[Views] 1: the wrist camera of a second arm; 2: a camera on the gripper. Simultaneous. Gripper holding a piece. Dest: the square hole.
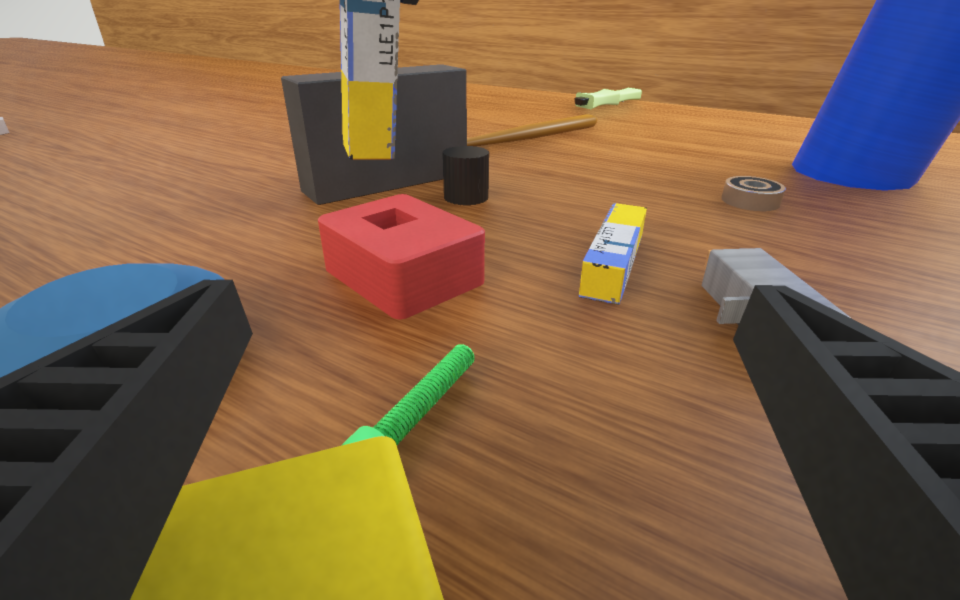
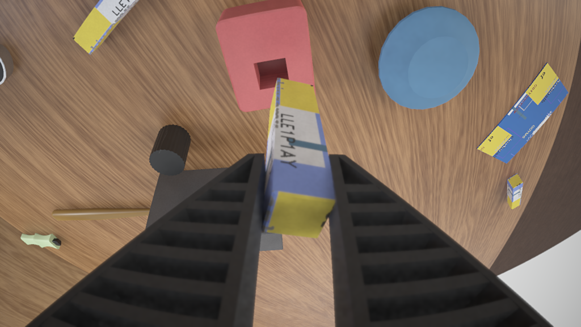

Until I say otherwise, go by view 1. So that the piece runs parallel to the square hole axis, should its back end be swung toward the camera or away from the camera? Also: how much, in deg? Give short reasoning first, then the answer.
If it were straight, the piece would be seen about 75° from end-on
It's seen about 70° from end-on
Its back end leans 75 - 70 = 5° toward the camera, so its leading end points away from the camera
=> 5° away
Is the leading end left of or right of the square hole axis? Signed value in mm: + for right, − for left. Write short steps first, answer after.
Leading end at (368, 152), square hole at (389, 218)
Gap along the axis ≈ 22.1 mm
Pushed straight in, it lands at (375, 225)
Its miss has a component of 14.5 px left
Scale that way ≈ 3.28 px/mm
Offset = 14.5 / 3.28 = 4.4 mm
=> -4.4
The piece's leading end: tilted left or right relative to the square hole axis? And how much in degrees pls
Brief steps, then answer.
Leading end at (368, 152)
30 mm back along its center line: (368, 34)
If it were straight, that would be at (356, 32)
The difference has a component of 12.7 px right
At about 4.06 px/mm, that's 12.7 / 4.06 = 3.1 mm
Its back end leans asin(3.1 / 30) = 6° that way, so its leading end points left
=> 6° left
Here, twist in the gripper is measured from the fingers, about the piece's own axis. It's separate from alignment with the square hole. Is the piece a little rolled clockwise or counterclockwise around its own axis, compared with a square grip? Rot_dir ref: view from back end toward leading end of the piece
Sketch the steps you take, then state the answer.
Across its leading end, its midline runs from (347, 152) to (388, 152)
Square in the fingers, that would run from (349, 153) to (386, 150)
So it's rolled about 14° clockwise
=> clockwise
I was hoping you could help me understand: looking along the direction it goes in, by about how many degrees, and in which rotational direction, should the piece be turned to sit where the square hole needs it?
22° counterclockwise
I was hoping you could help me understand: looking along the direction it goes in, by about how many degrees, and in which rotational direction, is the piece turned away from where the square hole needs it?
22° clockwise
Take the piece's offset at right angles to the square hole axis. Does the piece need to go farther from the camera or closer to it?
Farther from the camera, by 4.8 mm.
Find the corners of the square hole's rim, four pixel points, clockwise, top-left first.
(360, 217), (395, 207), (418, 218), (383, 229)
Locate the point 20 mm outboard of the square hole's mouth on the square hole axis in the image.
(384, 154)
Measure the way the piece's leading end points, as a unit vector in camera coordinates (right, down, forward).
[-0.13, 0.81, 0.57]
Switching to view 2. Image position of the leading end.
(291, 96)
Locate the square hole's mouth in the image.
(272, 74)
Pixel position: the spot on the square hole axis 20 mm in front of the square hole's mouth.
(273, 100)
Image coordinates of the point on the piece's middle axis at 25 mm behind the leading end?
(293, 136)
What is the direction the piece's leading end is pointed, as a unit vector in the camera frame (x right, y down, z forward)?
[-0.02, -0.63, 0.78]
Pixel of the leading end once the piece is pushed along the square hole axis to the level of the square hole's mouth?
(286, 67)
